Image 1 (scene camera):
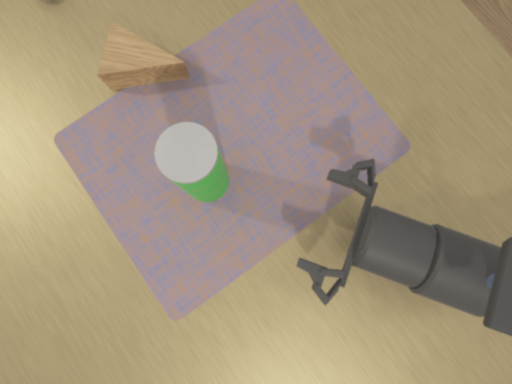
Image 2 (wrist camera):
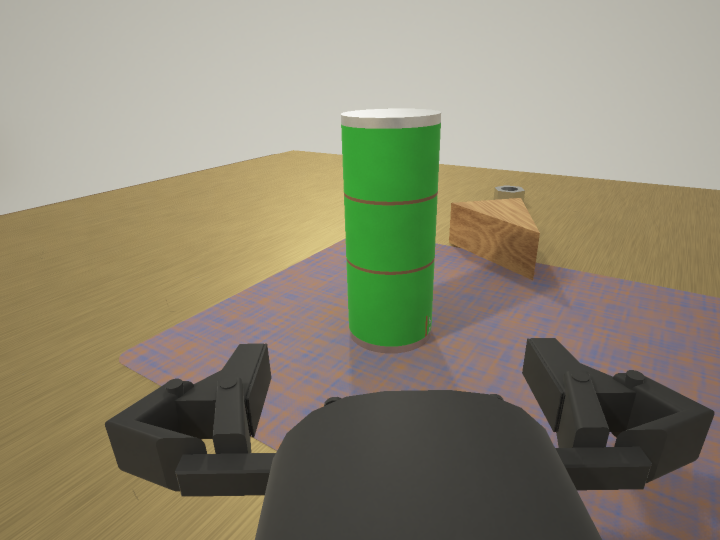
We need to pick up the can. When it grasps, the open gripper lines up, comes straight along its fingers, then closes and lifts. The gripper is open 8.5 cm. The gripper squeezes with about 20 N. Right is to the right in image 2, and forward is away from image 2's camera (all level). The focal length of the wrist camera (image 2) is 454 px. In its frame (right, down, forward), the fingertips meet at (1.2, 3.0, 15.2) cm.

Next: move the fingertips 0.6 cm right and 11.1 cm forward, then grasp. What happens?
It slips out as the fingers close.

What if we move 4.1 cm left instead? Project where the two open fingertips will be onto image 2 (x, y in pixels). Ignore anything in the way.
(146, 363) and (399, 358)

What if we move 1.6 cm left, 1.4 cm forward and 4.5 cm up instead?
(213, 220) and (477, 214)
